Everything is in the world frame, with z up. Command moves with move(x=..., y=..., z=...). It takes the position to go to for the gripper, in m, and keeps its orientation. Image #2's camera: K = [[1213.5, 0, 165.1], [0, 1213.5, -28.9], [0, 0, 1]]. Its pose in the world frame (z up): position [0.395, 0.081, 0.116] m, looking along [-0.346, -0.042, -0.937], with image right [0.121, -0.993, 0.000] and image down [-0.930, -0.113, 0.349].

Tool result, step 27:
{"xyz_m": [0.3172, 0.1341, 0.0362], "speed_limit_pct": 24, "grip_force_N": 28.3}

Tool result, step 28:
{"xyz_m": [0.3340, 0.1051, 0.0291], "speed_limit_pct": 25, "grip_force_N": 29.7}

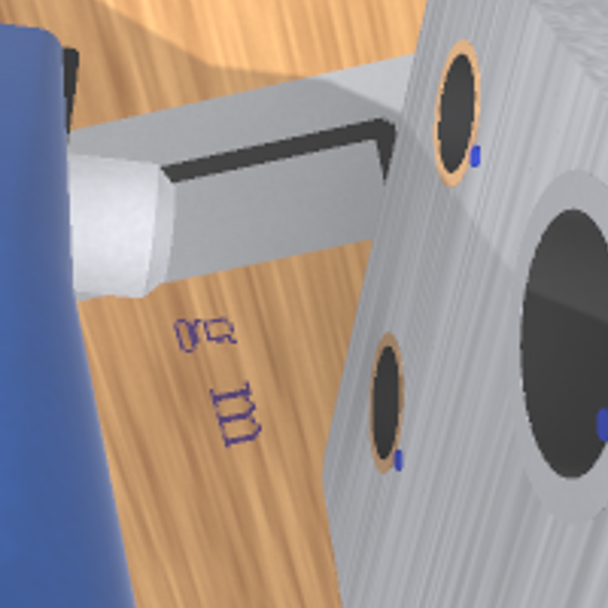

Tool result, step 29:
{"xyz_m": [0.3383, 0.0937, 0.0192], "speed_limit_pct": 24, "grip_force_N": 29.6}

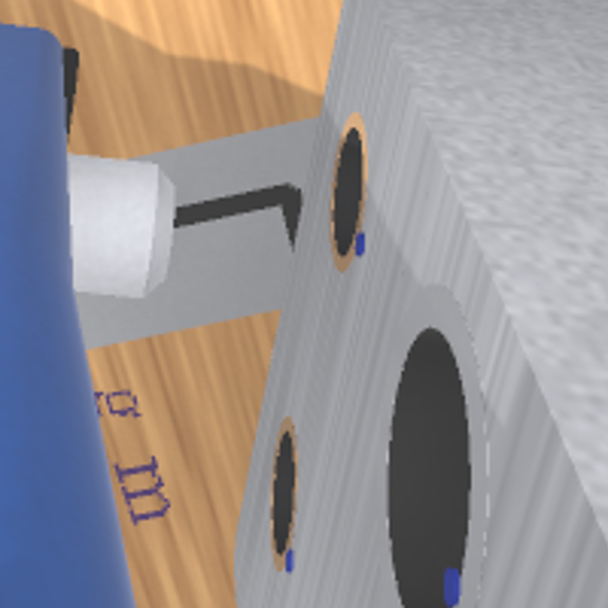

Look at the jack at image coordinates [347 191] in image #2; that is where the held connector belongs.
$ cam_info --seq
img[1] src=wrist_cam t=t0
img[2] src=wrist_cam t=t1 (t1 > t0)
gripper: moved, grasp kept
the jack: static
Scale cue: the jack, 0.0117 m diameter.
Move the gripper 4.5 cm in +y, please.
move(x=0.3383, y=0.1387, z=0.0192)
